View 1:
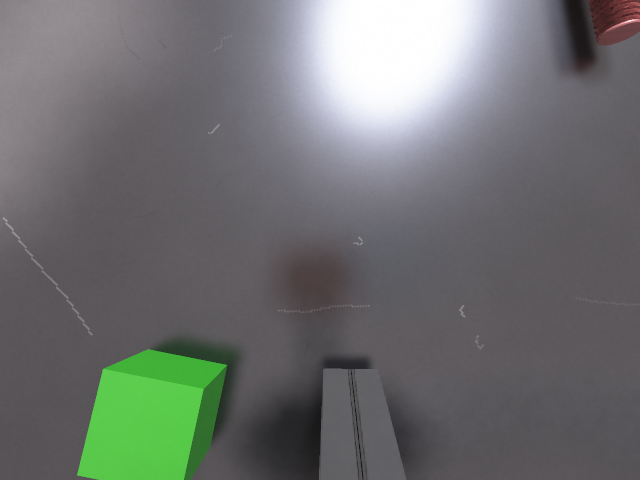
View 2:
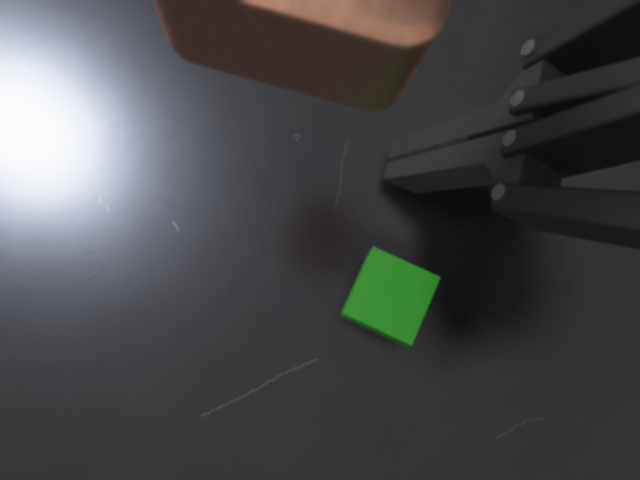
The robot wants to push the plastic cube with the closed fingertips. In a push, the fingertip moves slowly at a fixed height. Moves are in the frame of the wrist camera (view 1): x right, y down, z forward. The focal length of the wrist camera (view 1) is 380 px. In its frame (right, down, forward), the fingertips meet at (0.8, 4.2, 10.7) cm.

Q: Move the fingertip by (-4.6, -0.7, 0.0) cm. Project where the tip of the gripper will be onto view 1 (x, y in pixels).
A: (187, 364)

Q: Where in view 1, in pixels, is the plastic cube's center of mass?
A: (162, 412)

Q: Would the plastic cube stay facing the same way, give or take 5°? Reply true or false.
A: false
